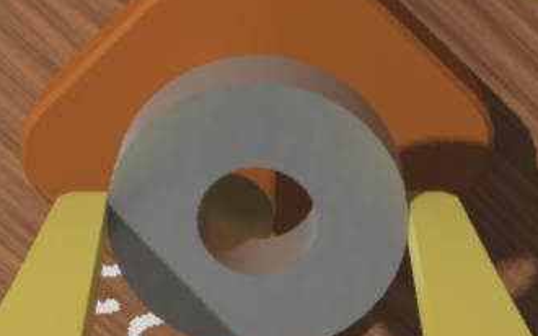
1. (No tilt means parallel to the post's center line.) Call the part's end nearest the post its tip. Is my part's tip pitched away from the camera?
No.
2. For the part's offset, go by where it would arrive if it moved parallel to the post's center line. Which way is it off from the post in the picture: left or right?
Right
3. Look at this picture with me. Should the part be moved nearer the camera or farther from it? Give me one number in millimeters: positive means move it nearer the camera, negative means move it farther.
-9.4 mm
